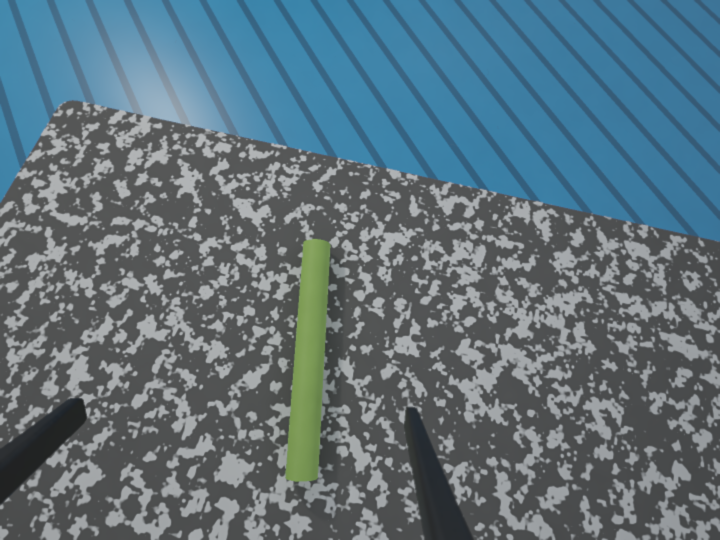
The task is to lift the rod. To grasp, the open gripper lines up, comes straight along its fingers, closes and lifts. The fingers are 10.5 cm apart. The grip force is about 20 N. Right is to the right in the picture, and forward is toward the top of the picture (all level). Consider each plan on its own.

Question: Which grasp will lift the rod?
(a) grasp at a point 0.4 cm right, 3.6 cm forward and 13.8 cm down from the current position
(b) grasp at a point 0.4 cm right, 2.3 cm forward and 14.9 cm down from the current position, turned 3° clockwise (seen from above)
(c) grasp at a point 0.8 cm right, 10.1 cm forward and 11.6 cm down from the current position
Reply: (b)

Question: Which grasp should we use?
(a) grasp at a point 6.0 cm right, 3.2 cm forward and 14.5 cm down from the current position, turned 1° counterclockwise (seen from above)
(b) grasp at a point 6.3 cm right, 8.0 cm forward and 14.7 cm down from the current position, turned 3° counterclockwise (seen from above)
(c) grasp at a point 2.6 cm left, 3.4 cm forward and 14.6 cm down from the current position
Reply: (c)

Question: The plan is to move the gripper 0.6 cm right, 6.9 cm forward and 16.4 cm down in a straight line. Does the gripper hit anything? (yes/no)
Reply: yes

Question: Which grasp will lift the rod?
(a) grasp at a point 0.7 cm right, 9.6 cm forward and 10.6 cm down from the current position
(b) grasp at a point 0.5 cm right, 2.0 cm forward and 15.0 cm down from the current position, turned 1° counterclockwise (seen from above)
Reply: (b)

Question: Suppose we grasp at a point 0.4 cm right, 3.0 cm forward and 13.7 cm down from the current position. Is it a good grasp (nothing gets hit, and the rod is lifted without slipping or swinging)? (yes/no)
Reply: no

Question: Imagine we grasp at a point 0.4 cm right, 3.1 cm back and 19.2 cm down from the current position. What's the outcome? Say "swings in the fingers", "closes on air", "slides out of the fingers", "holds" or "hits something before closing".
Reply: hits something before closing

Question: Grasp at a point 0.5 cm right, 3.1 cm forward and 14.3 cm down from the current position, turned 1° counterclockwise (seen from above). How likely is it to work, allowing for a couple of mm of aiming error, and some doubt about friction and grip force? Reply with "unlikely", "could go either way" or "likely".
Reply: could go either way
